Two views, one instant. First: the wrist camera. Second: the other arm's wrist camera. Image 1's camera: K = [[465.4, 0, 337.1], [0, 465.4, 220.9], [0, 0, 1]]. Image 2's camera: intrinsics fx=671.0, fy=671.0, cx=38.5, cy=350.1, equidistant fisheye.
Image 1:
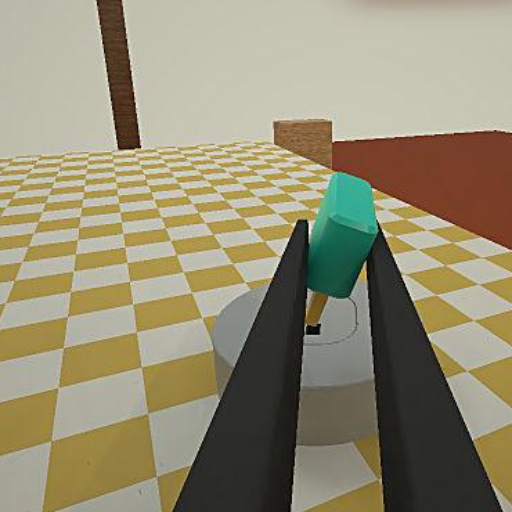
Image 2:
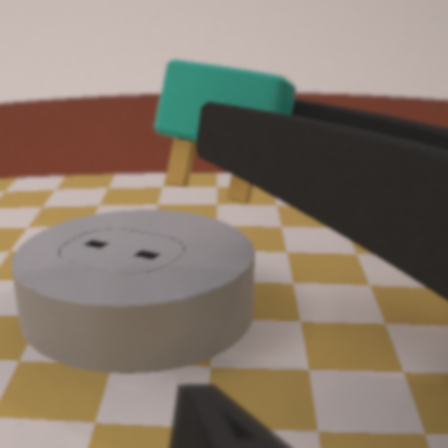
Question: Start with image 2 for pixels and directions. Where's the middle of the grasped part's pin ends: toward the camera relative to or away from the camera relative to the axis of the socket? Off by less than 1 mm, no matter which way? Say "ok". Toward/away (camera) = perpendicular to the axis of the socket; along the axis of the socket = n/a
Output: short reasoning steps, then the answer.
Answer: Image 2: lower end at [206, 193], socket at [121, 249]
Image 1: lower end at [312, 300], socket at [314, 315]
Let g be the gap along the axis, d the offset away from image 2's camera, and s the offset to the right in image 2
s ≈ 29.3 mm
In image 2 it looks 16.0 mm out along the axis: 0.93 g + 0.38 d - 0.03 s = 16.0
In image 1 it looks -0.7 mm across the axis (right is positive): 0.88 d + 0.48 s = -0.7
Solving: g = 25.0 mm, d = -16.8 mm
Final answer: toward
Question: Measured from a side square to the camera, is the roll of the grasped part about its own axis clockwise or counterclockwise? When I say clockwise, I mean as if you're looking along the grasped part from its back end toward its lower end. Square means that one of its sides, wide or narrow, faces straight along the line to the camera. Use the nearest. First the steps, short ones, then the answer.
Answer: Across its lower end, its midline runs from [167, 183] to [246, 203]
Square to the camera, that would run from [162, 183] to [250, 203]
So it's rolled about 25° clockwise
Final answer: clockwise
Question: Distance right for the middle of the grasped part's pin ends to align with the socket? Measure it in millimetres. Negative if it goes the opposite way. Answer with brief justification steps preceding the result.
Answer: Lower end at [206, 193], socket at [121, 249]
Gap along the axis ≈ 24.9 mm
Pushed straight in, it lands at [207, 265]
Its miss has a component of 85.9 px right
Scale that way ≈ 2.93 px/mm
Offset = 85.9 / 2.93 = 29.3 mm
Final answer: -29.3
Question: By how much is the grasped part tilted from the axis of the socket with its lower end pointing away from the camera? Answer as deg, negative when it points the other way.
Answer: -14
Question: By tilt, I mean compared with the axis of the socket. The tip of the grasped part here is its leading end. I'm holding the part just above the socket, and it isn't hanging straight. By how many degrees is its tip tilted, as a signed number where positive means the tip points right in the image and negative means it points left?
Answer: -15°
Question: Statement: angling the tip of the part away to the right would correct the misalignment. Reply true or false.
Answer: true
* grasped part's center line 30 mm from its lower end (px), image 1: [343, 224]
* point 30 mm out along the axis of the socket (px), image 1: [313, 249]
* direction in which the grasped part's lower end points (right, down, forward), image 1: [-0.34, 0.86, 0.38]
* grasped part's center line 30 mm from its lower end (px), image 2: [225, 100]
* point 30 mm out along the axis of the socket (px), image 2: [114, 167]
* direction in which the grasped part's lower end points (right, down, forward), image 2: [-0.17, 0.93, 0.32]
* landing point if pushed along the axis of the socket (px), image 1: [313, 363]
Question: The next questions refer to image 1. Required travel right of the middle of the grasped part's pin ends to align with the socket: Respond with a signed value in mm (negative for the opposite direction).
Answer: 0.7
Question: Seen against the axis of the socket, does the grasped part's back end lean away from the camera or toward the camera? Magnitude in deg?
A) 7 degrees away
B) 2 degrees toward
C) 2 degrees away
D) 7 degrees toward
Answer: D
